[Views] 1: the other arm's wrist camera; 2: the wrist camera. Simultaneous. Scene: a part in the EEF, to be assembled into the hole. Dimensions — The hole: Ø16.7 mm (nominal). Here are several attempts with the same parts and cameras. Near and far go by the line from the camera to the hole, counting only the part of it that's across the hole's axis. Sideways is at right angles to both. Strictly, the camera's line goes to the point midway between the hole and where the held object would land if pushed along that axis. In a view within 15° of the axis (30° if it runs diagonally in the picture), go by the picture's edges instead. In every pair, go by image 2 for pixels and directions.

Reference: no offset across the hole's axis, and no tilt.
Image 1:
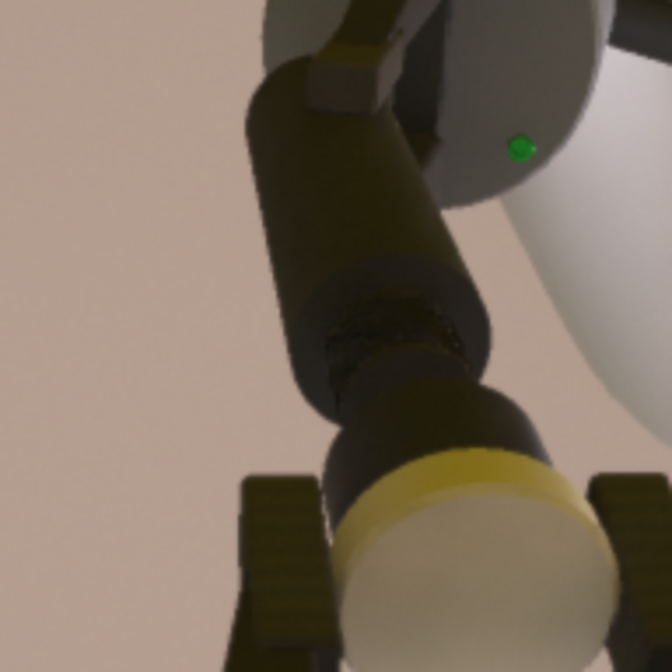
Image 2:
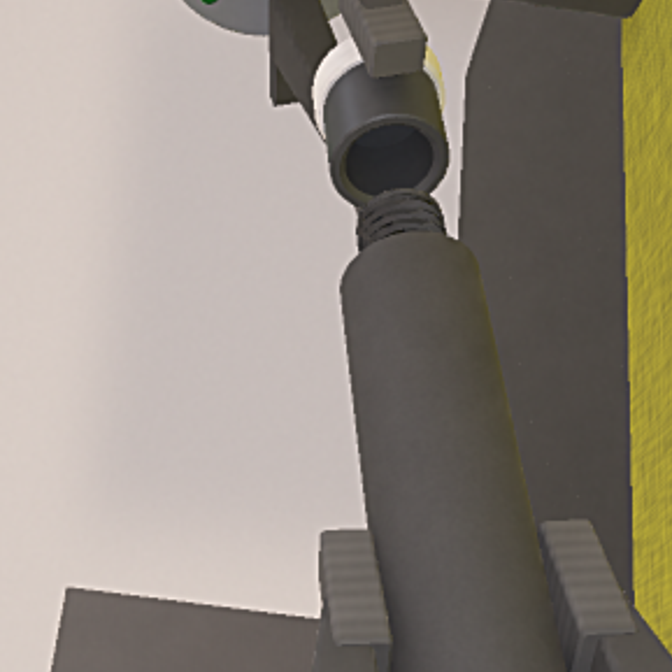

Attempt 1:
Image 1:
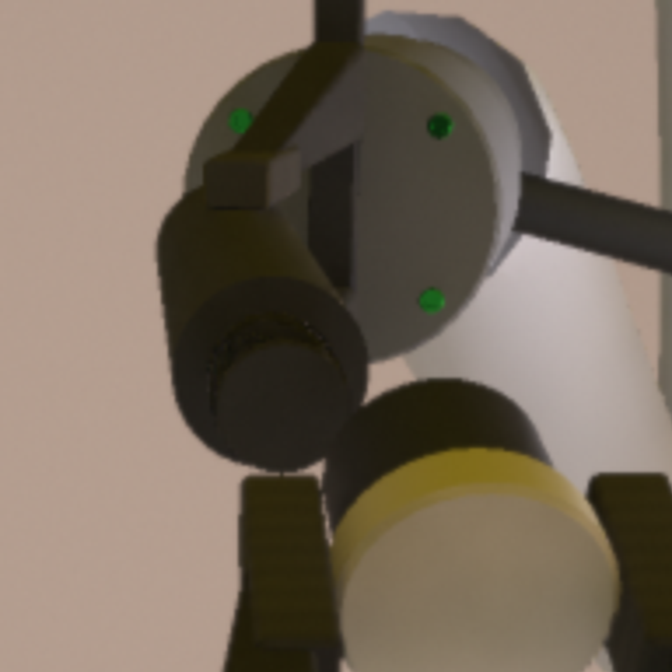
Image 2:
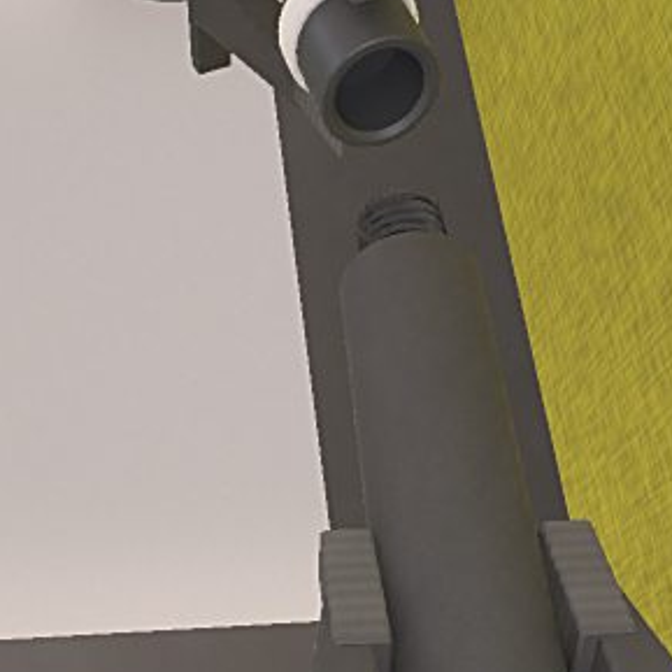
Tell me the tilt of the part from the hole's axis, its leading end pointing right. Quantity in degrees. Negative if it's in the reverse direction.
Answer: 11

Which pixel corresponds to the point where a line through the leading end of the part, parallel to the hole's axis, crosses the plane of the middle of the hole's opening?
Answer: (369, 159)

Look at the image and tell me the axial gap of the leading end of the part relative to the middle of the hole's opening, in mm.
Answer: 17.3

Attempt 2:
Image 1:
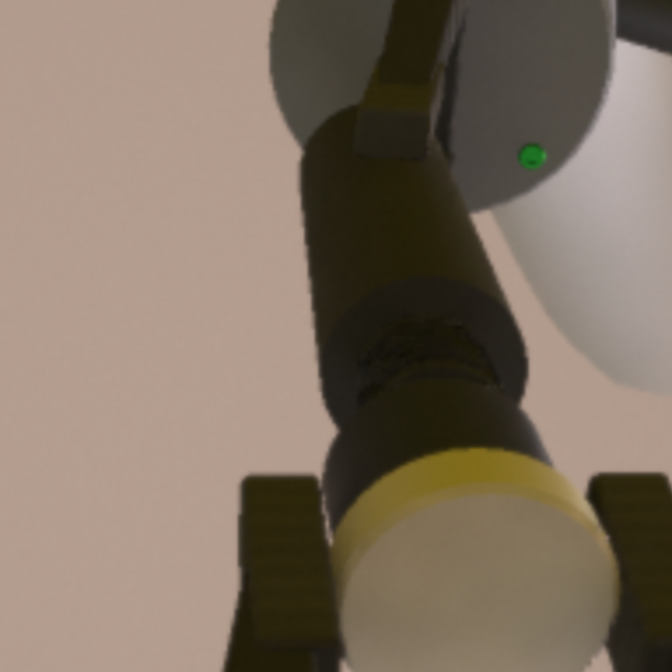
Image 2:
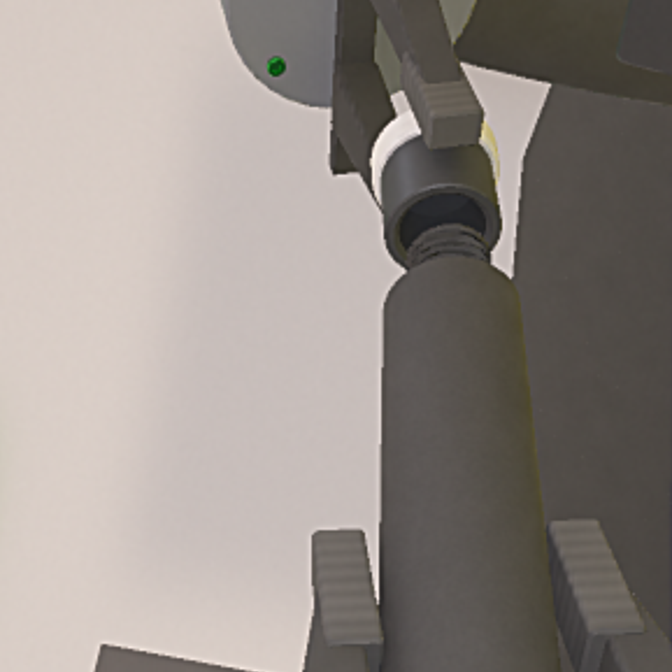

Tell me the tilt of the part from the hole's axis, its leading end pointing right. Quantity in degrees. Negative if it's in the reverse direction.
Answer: 3

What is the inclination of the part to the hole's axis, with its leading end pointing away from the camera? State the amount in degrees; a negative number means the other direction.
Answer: 4

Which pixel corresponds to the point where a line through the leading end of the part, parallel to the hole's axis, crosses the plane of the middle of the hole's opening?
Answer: (444, 224)

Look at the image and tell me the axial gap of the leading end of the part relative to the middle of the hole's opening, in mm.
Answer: 9.7
